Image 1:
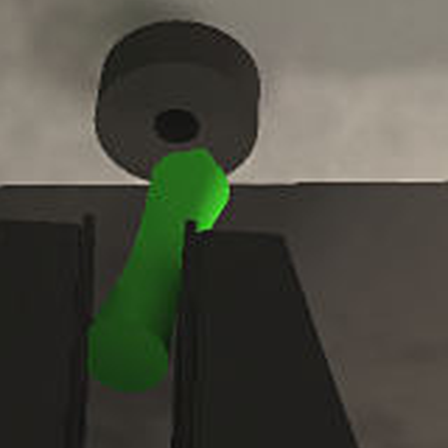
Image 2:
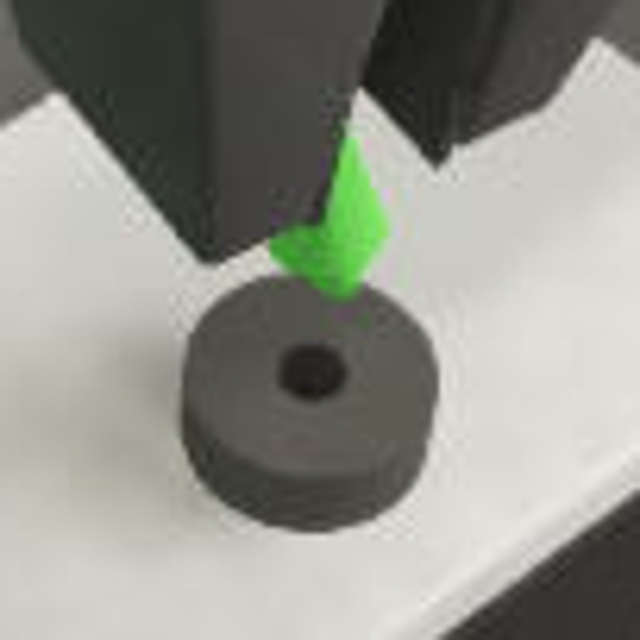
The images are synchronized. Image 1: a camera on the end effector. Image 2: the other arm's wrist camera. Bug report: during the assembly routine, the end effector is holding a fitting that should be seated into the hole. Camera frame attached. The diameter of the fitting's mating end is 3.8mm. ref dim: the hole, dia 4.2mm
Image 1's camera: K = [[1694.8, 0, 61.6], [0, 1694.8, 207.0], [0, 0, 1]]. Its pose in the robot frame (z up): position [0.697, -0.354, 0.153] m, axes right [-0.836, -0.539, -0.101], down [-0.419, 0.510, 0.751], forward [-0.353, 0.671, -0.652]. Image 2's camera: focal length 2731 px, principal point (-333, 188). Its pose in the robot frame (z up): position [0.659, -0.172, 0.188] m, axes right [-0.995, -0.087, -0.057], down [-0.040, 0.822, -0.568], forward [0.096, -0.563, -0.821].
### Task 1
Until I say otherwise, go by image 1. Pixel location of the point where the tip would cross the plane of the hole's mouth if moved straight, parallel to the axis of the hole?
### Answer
(204, 118)
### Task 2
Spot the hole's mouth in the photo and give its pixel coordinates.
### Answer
(175, 126)
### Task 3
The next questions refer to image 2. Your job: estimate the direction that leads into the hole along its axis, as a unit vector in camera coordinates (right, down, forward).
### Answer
[0.11, 0.62, 0.77]
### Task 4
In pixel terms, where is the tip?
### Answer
(340, 288)
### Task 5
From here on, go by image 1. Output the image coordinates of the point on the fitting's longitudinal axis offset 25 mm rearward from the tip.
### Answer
(137, 320)
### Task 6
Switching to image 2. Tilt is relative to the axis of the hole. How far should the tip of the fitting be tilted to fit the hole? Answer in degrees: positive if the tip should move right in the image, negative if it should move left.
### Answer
-13°
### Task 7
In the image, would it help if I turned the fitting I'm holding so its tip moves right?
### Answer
No
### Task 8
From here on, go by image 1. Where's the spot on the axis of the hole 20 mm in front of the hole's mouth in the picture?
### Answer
(160, 283)
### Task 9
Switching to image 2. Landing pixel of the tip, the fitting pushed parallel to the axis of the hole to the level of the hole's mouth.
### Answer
(333, 338)
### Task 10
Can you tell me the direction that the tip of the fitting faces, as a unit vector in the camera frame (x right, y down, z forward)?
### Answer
[0.32, 0.65, 0.68]
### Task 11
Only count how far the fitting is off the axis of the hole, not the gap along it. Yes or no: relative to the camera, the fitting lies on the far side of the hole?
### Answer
Yes
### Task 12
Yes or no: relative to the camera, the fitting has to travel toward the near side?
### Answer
Yes
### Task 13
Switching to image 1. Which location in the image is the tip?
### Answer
(201, 156)
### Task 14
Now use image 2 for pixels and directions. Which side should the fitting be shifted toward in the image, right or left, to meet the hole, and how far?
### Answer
Left, 1 mm
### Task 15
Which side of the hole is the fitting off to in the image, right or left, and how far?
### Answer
Right, 1 mm
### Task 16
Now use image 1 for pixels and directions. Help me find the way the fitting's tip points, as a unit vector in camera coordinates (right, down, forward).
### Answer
[0.27, -0.53, 0.80]
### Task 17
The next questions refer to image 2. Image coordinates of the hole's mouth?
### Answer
(310, 371)
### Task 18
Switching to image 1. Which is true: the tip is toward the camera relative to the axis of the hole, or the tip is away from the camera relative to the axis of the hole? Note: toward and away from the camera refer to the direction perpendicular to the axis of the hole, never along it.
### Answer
toward
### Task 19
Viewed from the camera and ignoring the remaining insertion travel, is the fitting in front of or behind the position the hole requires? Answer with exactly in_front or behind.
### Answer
in_front
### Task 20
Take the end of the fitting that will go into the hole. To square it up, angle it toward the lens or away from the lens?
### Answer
Toward the lens
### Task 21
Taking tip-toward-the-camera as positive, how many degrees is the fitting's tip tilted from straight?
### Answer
-10 degrees
